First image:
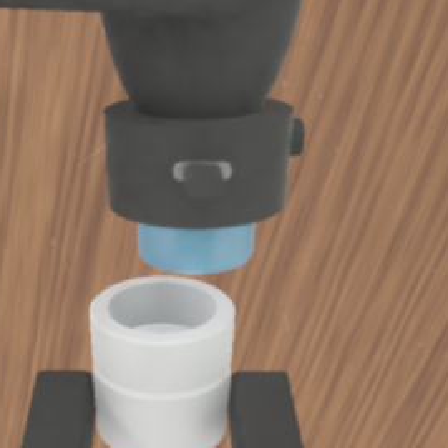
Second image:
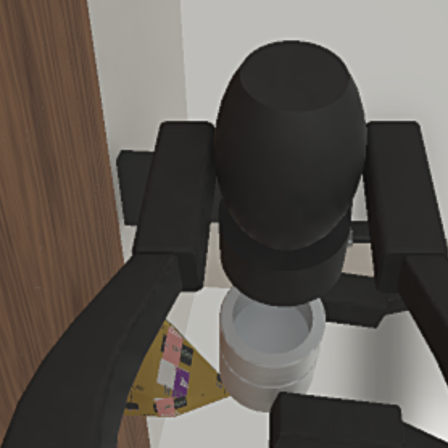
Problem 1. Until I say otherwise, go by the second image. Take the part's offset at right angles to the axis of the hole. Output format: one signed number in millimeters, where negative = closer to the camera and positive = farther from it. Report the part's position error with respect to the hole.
5.0

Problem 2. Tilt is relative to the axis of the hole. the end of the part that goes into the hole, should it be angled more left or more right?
left

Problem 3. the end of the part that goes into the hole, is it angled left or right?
right

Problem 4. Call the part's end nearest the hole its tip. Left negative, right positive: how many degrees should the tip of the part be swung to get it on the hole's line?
-2°
